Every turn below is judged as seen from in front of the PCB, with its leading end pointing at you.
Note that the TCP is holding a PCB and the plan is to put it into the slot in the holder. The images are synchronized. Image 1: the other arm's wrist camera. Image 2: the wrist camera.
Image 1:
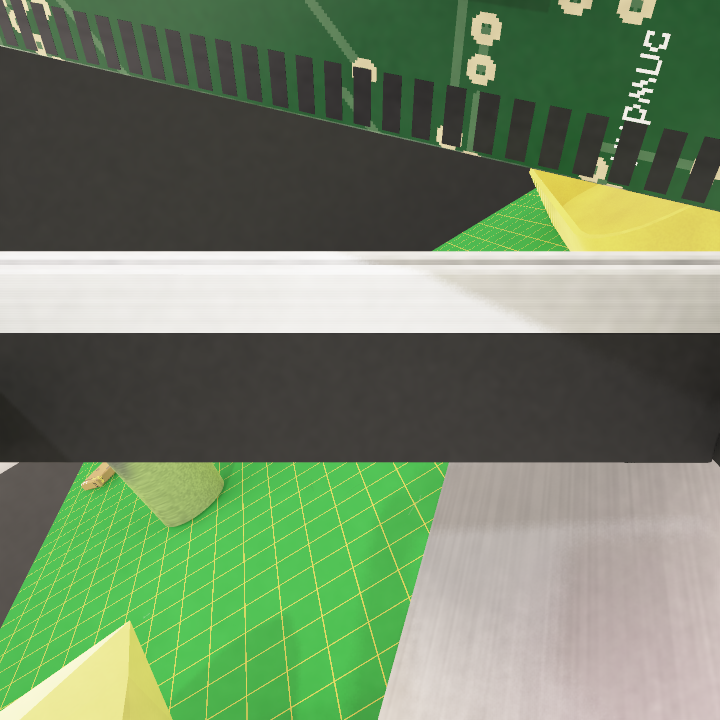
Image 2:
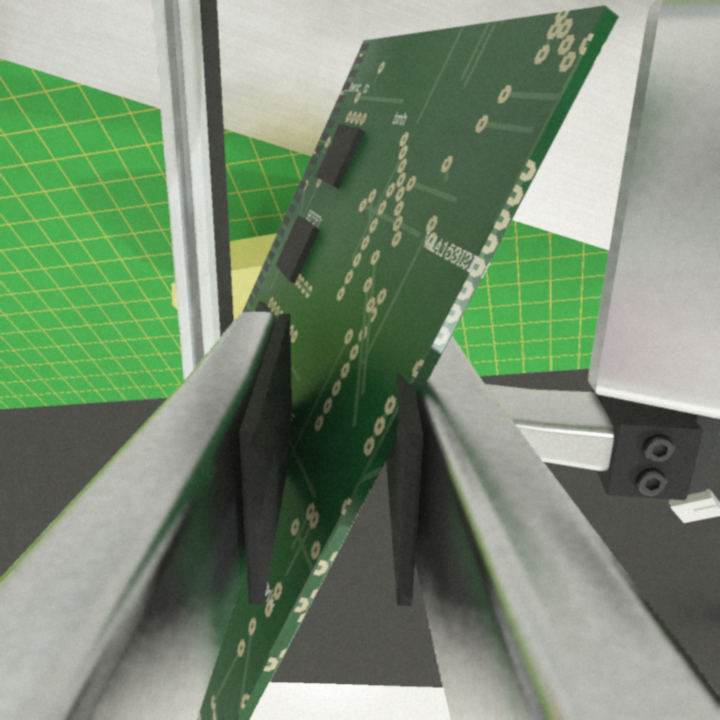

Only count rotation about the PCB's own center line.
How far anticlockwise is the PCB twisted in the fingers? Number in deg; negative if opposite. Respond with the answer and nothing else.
26.0

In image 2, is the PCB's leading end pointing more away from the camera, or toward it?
Away

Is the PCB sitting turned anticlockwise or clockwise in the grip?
Anticlockwise
